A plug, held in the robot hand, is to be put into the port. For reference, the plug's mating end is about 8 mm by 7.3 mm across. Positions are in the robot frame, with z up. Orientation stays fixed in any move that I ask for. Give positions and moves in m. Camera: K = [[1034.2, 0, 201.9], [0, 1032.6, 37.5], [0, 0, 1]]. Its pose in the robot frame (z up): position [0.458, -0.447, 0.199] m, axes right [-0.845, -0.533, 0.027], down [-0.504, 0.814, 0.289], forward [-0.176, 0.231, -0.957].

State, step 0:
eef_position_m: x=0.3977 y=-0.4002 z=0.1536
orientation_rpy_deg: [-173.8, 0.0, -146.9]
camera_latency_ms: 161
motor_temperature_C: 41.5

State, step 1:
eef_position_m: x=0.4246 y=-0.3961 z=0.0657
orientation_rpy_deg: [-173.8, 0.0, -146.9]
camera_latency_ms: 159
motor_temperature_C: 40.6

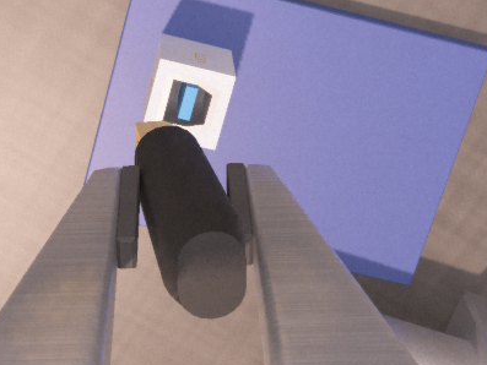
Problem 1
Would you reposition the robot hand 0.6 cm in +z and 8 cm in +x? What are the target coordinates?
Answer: x=0.5046 y=-0.3961 z=0.0717
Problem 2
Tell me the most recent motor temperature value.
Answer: 40.6 C
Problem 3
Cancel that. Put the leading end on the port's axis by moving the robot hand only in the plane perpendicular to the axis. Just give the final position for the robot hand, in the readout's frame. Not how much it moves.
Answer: x=0.4189 y=-0.3966 z=0.0657
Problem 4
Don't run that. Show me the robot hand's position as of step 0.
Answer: x=0.3977 y=-0.4002 z=0.1536
